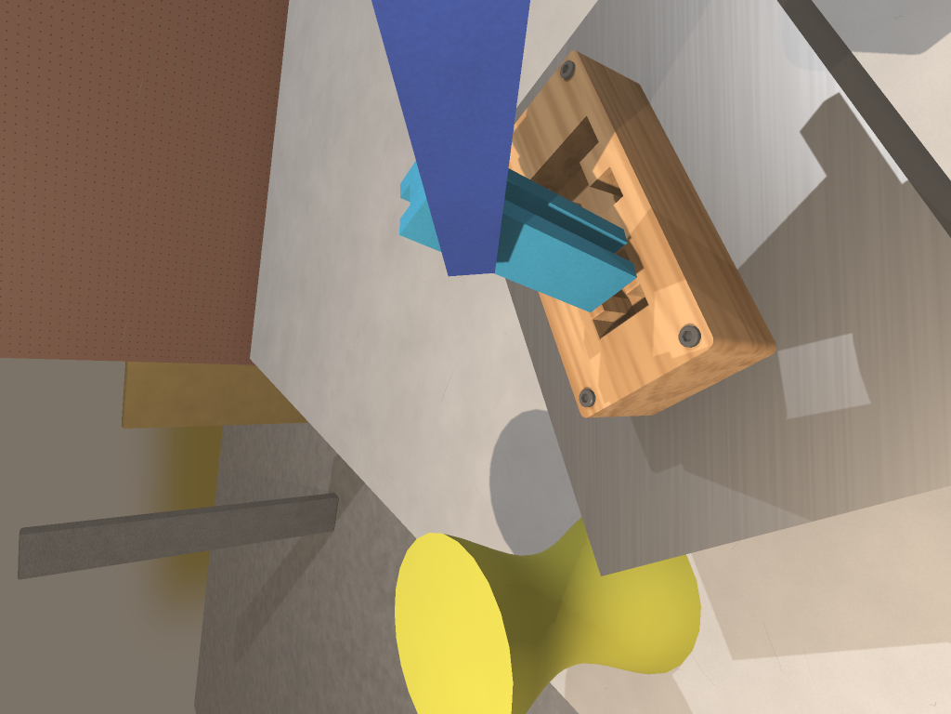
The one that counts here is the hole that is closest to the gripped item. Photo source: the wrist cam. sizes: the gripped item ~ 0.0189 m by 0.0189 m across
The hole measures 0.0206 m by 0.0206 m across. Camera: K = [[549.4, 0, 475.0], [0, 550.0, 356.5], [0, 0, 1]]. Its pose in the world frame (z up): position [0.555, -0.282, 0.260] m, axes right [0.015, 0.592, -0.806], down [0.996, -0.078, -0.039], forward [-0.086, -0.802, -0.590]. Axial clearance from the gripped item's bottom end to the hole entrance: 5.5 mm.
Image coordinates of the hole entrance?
(610, 294)
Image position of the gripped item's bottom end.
(607, 271)
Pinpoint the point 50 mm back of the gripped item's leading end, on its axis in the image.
(469, 207)
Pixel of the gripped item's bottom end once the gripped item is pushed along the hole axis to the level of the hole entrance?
(618, 273)
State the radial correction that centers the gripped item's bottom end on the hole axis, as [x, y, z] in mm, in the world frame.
[5.8, -3.4, 0.0]
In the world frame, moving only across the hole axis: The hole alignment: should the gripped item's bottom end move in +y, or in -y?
-y
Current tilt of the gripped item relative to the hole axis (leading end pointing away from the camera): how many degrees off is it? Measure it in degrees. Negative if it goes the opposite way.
-8
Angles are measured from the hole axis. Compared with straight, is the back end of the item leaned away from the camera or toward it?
Away from the camera
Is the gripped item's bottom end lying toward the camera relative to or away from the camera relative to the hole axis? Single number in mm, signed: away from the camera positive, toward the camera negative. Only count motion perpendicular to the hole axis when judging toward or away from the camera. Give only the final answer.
-1
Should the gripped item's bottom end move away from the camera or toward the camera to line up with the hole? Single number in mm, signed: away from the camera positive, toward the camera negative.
+1
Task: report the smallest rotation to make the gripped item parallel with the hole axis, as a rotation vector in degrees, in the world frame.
[-4, 13, 0]
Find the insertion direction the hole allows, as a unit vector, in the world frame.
[0.00, 0.00, -1.00]
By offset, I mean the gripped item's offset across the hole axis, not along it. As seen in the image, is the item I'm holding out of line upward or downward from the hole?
upward
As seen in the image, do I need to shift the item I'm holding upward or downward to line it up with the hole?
downward
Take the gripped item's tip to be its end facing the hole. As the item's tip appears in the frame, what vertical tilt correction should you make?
Tip tilted up
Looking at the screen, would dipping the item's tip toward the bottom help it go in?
No
